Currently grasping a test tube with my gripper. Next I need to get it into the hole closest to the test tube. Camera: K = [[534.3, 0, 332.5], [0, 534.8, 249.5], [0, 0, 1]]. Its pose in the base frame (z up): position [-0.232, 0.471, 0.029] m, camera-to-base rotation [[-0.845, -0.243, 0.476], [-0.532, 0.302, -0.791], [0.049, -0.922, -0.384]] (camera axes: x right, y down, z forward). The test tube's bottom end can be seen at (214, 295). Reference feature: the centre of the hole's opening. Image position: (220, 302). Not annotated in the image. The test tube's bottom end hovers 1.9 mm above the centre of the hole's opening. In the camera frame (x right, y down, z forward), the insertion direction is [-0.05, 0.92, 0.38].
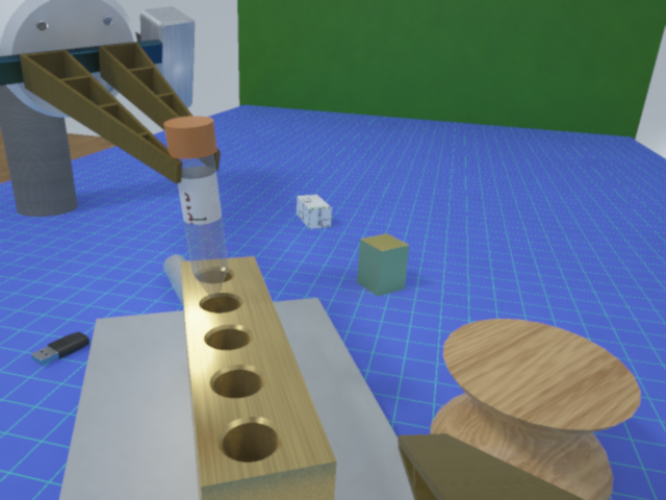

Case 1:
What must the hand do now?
Tilt the test tube's top 5° right and 4° away from the camera, pivoting on its lower end. Shift the test tube 3 mm right and 4 mm toward the camera. Then slide it straight in.

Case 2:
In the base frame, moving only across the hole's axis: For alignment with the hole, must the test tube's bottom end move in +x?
no

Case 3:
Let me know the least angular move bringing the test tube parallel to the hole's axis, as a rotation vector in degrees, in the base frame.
[6, -1, 0]

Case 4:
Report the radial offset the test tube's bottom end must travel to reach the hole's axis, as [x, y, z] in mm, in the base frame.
[-5.2, 0.8, 0.0]
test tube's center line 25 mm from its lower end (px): (207, 252)
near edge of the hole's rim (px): (221, 311)
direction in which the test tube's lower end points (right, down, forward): [0.02, 0.89, 0.46]
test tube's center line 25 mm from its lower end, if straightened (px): (212, 250)
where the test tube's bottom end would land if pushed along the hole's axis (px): (214, 299)
